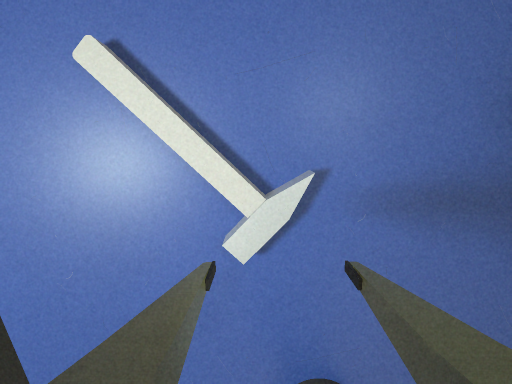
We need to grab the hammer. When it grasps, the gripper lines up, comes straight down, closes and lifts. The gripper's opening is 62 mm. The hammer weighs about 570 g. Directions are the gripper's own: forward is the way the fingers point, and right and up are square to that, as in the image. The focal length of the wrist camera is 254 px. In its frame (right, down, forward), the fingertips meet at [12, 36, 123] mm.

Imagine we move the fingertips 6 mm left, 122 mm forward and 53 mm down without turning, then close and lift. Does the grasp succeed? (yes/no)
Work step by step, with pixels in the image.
Open fingertips: [232, 259] and [294, 258]
Their height above the table: 18 mm
Way in: clear.
The fingers overlap it by 10 mm from their tips.
They only catch its edge, so the first finger pushes it aside.
Answer: no

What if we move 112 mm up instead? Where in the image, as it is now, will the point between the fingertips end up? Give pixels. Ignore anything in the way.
[282, 6]
